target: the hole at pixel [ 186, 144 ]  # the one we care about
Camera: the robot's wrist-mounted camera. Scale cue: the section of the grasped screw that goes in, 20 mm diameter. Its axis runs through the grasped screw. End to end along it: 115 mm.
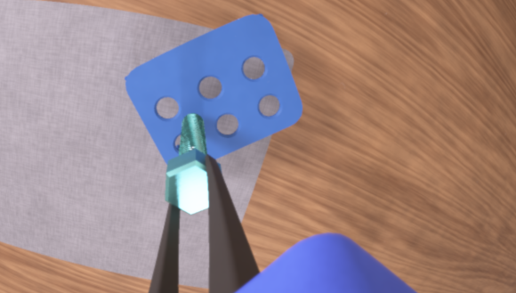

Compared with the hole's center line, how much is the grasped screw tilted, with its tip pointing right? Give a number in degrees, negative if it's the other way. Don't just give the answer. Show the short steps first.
Tip at (192, 123)
50 mm back along its center line: (193, 145)
If it were straight, that would be at (194, 142)
The difference has a component of 1.1 px left
At about 1.35 px/mm, that's 1.1 / 1.35 = 0.8 mm
Its back end leans asin(0.8 / 50) = 1° that way, so its tip points right
Final answer: +1
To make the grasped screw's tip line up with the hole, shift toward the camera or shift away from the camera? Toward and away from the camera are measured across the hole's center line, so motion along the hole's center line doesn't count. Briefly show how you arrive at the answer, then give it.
Tip at (192, 123), hole at (186, 144)
Gap along the axis ≈ 8.5 mm
Pushed straight in, it lands at (192, 120)
Its miss has a component of 23.7 px toward the camera
Scale that way ≈ 1.02 px/mm
Offset = 23.7 / 1.02 = 23.2 mm
Final answer: Away
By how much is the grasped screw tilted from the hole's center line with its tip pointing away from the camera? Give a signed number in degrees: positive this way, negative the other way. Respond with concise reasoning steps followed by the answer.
If it were straight, the grasped screw would be seen about 16° from end-on
It's seen about 19° from end-on
Its back end leans 19 - 16 = 3° away from the camera, so its tip points toward the camera
Final answer: -3
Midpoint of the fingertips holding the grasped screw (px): (192, 177)
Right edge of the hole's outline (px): (196, 144)
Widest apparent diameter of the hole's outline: 22 px
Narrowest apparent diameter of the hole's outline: 20 px
